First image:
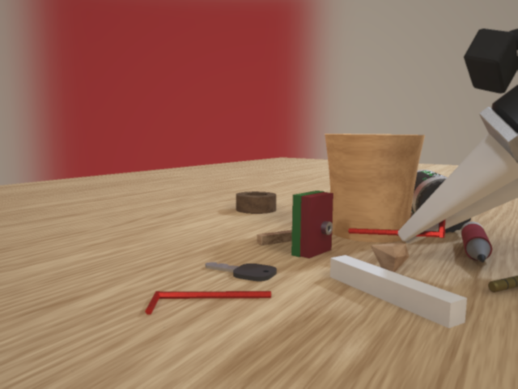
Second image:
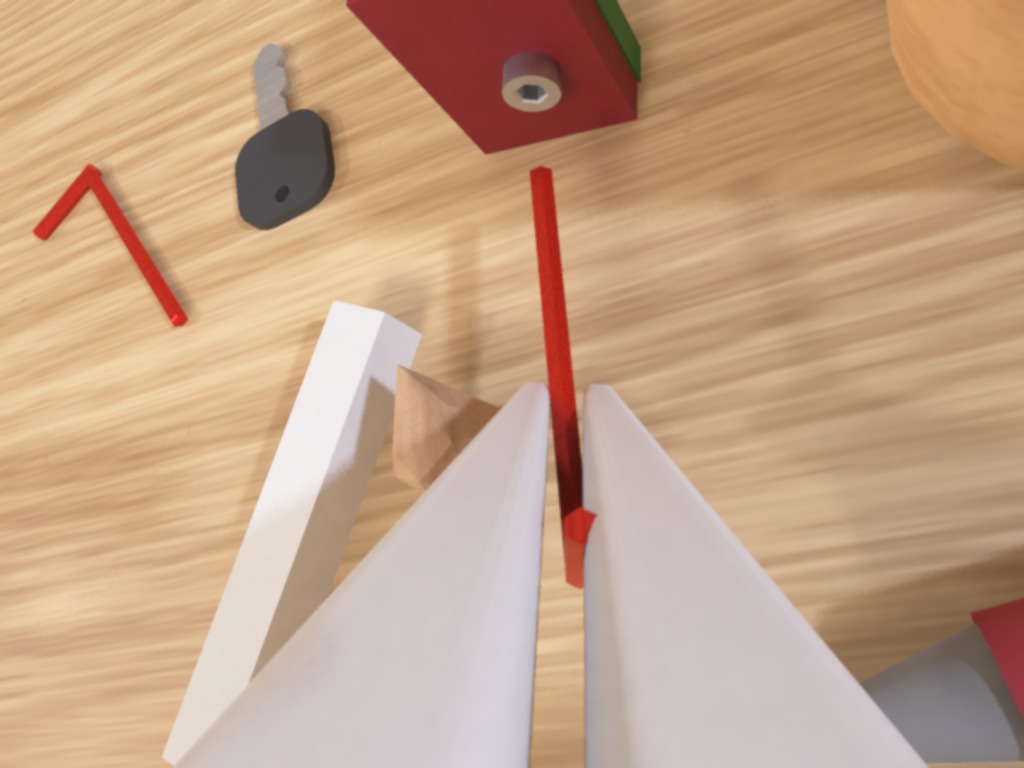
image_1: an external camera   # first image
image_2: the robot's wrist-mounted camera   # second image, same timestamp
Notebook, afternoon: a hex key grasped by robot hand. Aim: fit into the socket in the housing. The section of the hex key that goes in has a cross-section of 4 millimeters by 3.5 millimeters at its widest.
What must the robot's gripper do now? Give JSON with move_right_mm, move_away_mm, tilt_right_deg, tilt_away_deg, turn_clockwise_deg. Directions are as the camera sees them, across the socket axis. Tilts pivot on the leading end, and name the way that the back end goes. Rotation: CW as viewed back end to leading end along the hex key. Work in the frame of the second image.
{"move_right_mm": -2.0, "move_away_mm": 1.1, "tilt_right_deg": -6, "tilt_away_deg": 9, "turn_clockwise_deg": -23}
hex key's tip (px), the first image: (348, 230)
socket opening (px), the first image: (329, 228)
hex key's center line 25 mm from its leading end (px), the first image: (383, 232)
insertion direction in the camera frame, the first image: [-0.76, -0.10, 0.64]
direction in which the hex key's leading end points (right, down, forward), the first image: [-0.86, 0.01, 0.52]
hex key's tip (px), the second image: (540, 172)
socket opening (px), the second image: (531, 94)
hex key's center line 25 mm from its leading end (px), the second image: (554, 312)
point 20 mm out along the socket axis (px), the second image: (526, 205)
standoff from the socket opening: 14.9 mm
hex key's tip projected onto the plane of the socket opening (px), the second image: (543, 90)
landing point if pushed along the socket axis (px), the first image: (330, 227)
